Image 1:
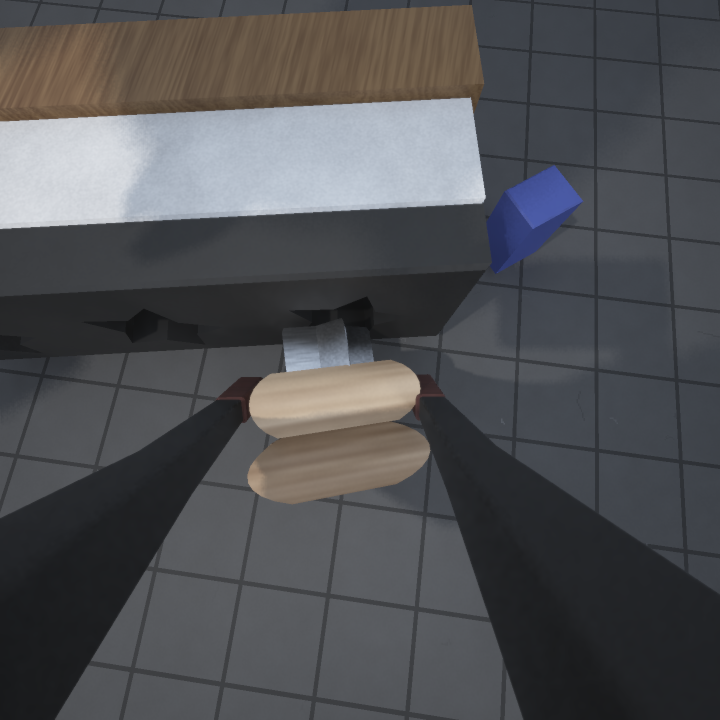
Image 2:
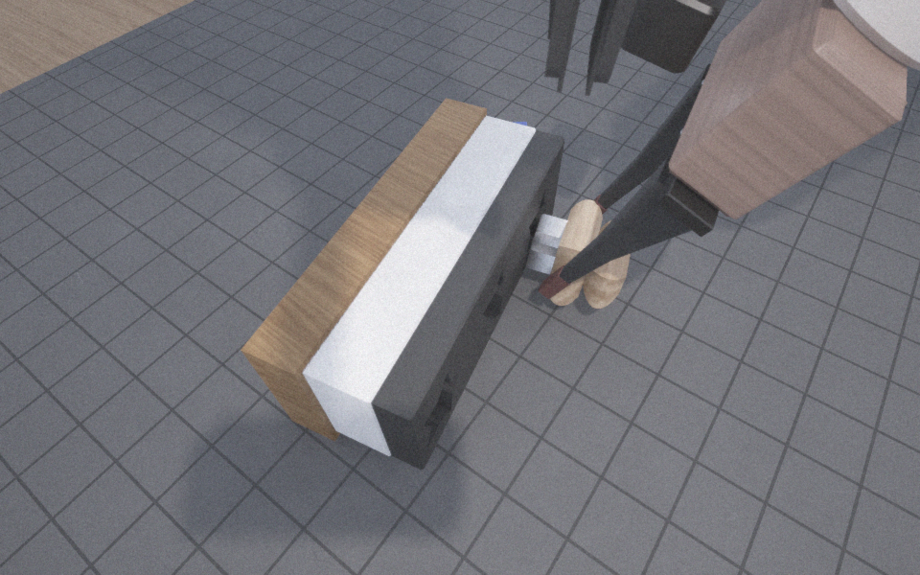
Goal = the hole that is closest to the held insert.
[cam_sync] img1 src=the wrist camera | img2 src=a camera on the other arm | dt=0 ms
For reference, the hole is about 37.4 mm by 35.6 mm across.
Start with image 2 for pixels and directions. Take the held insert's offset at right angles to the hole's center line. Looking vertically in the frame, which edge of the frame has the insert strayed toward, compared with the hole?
The bottom edge

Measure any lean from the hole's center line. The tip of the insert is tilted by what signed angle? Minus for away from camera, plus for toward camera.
+6°

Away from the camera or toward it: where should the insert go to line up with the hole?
Away from it

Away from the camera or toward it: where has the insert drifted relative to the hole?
Toward it

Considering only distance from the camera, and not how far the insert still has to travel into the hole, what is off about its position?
It is too close to the camera
